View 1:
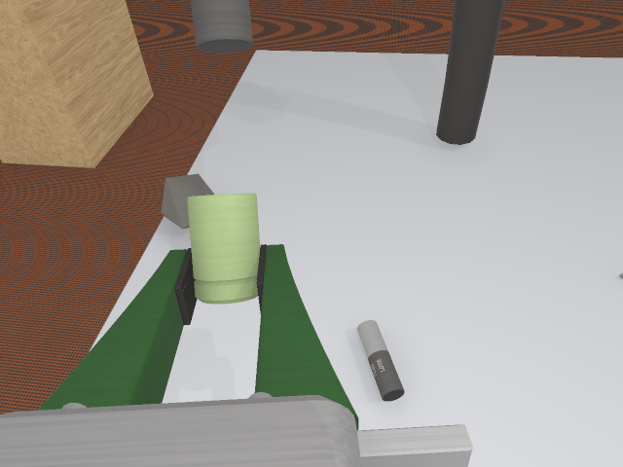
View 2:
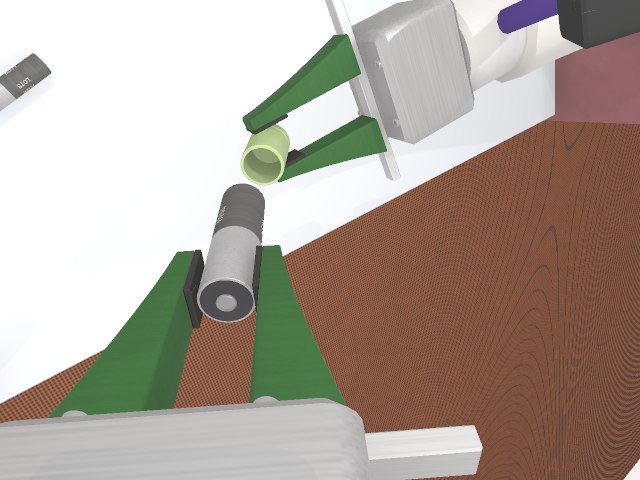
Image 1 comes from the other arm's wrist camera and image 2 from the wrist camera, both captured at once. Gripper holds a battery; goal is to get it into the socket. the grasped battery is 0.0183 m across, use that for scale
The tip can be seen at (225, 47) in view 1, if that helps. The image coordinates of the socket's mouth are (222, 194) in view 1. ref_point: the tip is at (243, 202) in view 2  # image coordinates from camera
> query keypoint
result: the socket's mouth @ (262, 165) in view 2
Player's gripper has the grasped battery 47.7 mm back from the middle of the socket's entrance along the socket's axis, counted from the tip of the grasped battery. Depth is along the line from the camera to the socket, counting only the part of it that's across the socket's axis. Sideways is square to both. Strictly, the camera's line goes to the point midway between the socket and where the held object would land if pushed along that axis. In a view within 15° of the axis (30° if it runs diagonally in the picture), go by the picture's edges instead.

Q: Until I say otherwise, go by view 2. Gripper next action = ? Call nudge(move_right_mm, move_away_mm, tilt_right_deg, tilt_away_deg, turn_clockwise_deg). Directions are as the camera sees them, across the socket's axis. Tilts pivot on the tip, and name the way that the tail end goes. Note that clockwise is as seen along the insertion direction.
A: nudge(2.5, 3.9, -5, 2, 0)
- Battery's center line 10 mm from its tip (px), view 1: (221, 14)
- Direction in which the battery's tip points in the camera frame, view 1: [0.08, 0.98, 0.17]
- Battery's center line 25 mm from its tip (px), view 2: (238, 233)
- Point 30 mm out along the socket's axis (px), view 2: (253, 192)
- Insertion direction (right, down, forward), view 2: [0.04, -0.55, 0.83]
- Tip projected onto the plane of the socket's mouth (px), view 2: (259, 157)
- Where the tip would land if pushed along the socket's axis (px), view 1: (235, 194)

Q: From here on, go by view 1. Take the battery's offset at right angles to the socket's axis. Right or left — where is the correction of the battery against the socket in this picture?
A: Left
